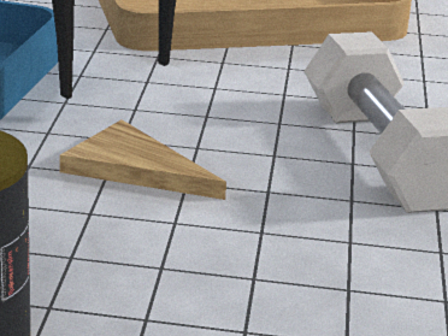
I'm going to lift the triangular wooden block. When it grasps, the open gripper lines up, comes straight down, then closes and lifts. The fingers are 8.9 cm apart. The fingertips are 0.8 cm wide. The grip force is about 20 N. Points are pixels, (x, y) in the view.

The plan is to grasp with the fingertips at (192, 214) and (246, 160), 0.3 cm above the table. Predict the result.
It's held firmly, and lifts cleanly.
